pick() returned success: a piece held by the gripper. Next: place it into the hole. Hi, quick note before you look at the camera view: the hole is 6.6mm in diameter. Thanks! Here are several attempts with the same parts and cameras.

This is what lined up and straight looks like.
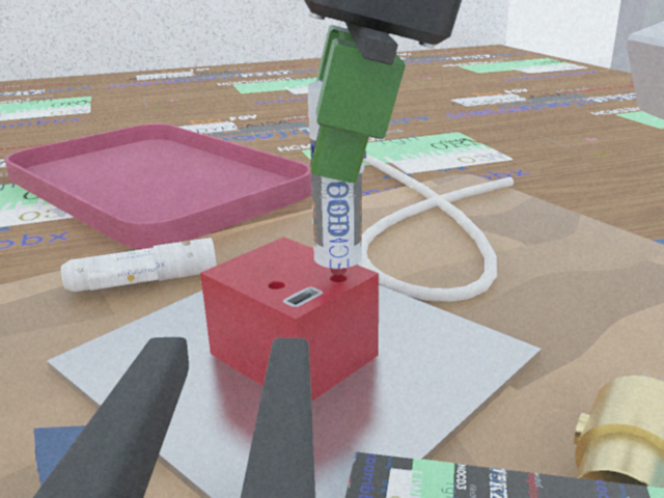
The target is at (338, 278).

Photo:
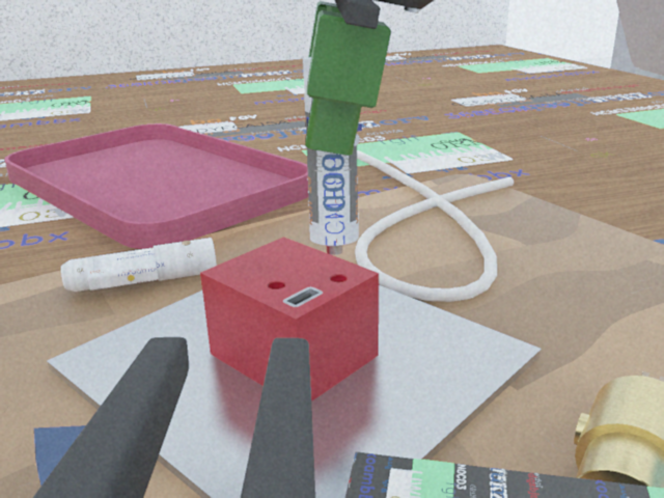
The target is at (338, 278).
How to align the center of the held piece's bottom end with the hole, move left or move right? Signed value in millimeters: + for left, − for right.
-1.3

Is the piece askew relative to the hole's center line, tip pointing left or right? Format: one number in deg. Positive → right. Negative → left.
0

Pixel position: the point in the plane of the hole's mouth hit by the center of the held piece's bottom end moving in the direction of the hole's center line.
(335, 277)

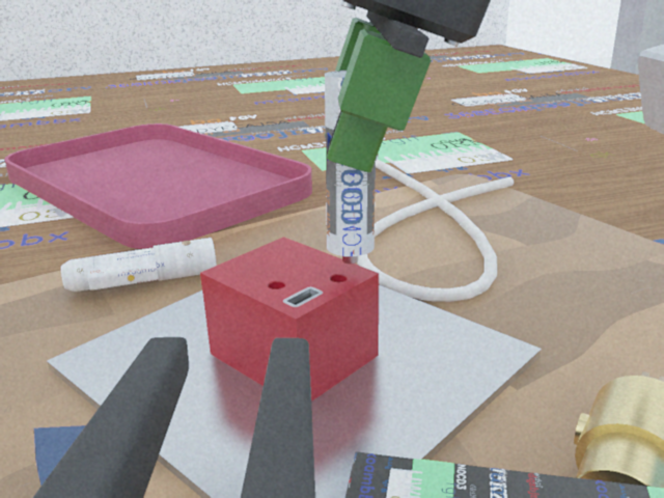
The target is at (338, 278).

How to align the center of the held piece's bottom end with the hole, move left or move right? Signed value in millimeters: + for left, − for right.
4.6

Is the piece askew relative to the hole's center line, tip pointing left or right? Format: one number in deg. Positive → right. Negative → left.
-1

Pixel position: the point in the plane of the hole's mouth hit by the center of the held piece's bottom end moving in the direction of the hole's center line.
(350, 272)

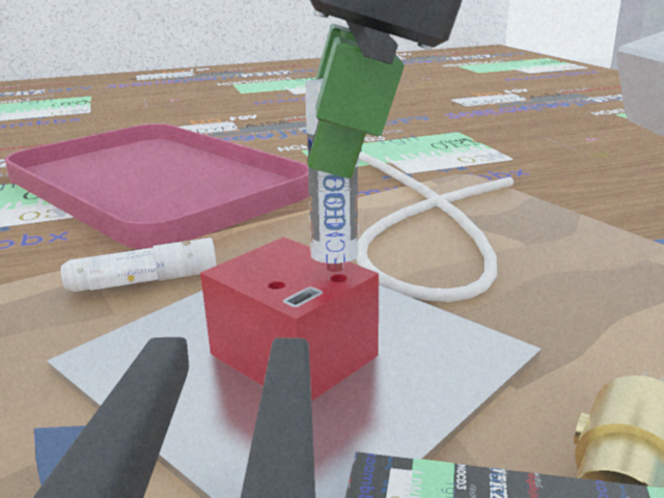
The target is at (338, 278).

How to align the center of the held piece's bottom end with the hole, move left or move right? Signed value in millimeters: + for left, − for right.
-1.3

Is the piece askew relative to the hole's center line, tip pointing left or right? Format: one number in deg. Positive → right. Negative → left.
0

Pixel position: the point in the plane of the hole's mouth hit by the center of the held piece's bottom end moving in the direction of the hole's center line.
(335, 275)

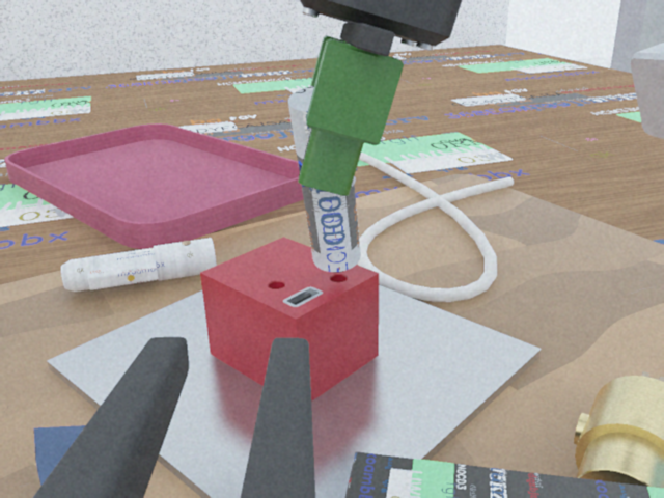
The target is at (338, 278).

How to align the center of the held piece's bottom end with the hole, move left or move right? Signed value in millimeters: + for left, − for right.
0.0

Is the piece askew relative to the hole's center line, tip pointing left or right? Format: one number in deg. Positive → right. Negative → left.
5

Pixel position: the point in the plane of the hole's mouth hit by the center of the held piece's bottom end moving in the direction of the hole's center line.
(338, 277)

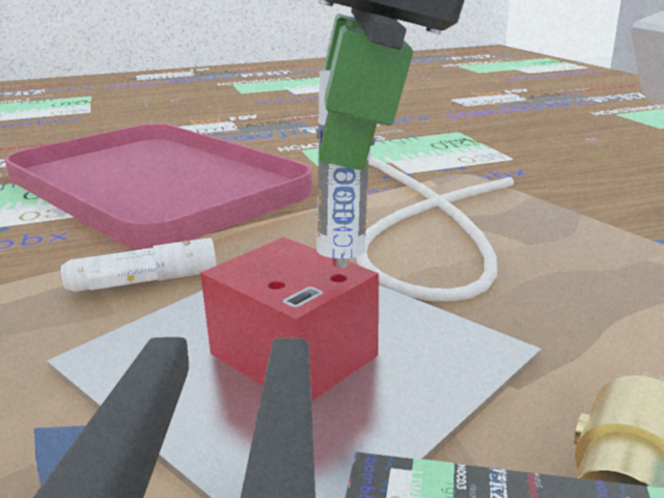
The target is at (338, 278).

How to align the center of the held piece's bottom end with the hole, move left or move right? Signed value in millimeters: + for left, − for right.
0.9

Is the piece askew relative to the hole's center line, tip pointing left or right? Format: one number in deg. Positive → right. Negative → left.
-2

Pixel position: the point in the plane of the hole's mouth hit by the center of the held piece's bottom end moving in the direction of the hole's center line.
(341, 280)

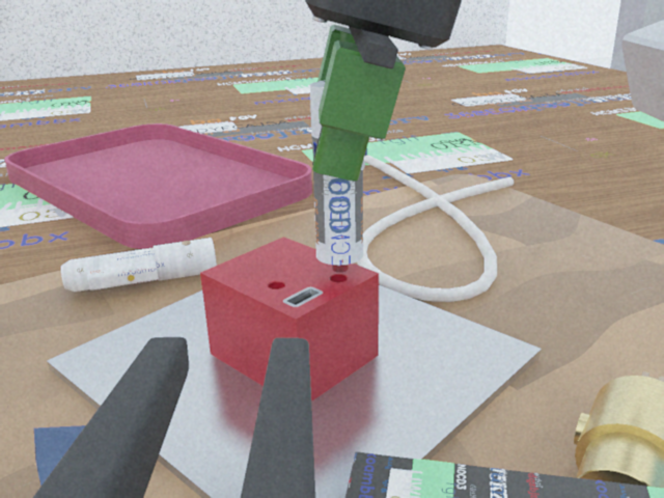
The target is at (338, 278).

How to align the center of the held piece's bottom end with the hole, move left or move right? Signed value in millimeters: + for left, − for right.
0.7

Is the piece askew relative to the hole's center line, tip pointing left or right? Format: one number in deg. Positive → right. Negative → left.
0

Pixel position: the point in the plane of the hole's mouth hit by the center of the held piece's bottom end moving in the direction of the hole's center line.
(340, 273)

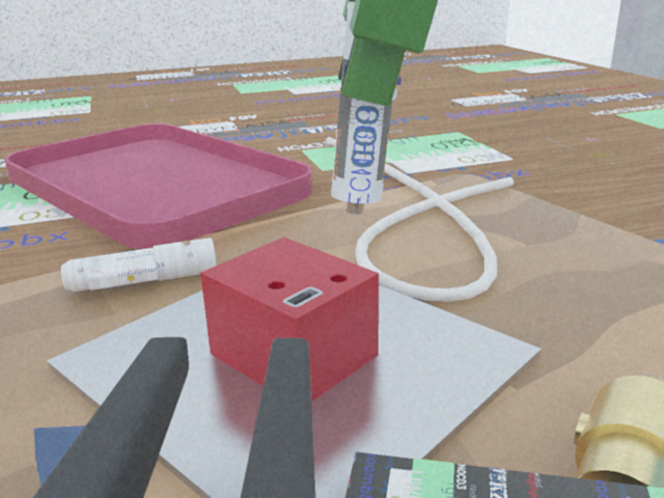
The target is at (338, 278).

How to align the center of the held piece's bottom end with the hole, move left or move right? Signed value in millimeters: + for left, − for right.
6.4

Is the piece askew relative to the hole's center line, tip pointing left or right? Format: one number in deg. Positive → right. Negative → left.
-6

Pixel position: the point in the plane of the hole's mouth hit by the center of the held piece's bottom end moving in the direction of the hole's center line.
(355, 281)
